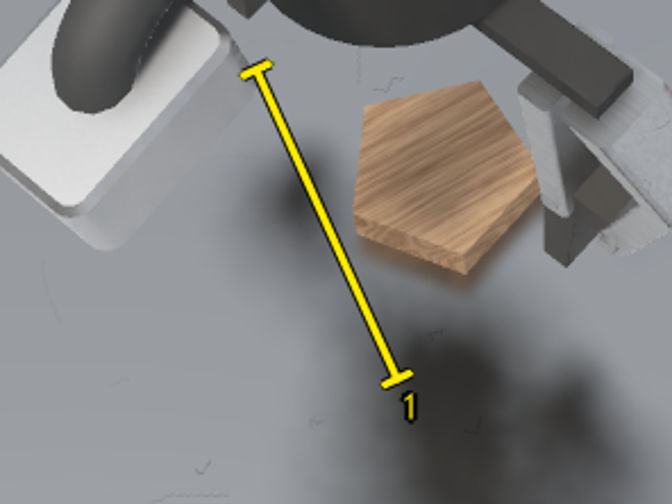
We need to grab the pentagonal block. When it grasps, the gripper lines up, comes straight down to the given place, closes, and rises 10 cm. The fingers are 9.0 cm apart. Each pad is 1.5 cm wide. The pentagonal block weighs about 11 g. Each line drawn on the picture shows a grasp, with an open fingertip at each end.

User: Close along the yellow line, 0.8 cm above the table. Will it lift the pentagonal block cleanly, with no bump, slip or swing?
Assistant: No.
